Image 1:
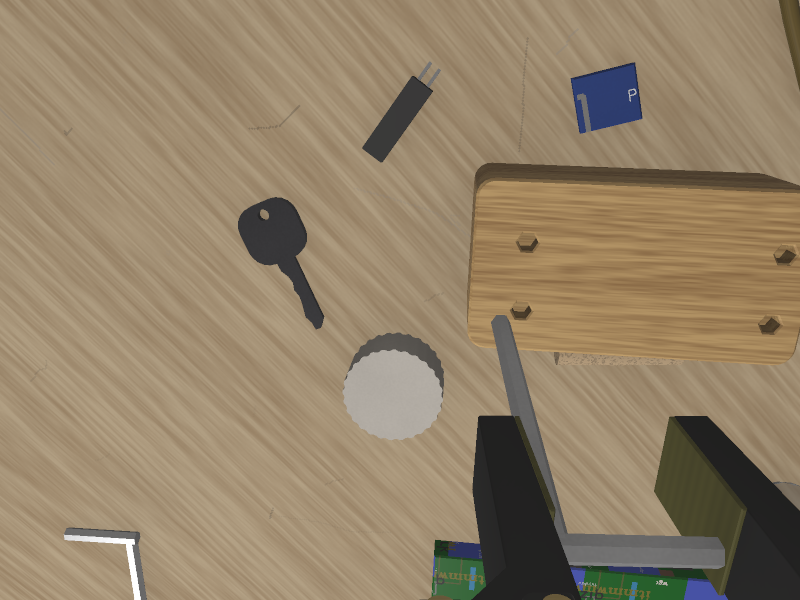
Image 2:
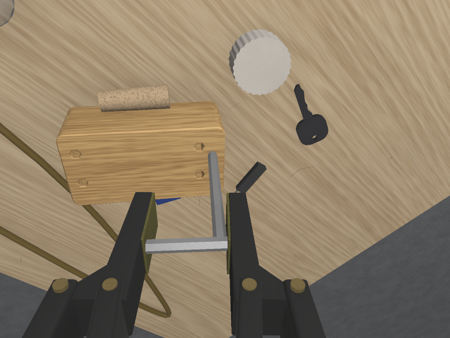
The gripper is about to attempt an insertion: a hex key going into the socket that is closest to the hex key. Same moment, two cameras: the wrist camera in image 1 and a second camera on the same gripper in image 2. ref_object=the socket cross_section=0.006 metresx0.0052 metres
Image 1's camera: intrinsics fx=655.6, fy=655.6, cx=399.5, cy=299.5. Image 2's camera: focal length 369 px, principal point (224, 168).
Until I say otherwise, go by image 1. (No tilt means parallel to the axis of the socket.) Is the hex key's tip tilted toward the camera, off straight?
Yes.
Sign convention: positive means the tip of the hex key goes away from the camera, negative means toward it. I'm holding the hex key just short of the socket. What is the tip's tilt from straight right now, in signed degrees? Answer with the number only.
-10
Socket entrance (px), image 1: (521, 310)
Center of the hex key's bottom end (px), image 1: (500, 321)
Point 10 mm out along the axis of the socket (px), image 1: (524, 322)
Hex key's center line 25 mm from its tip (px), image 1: (512, 371)
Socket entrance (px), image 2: (199, 147)
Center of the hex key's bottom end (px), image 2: (212, 154)
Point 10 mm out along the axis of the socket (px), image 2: (200, 156)
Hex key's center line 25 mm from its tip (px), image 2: (214, 175)
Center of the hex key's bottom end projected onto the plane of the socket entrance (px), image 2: (210, 145)
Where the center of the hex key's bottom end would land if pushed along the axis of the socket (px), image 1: (498, 310)
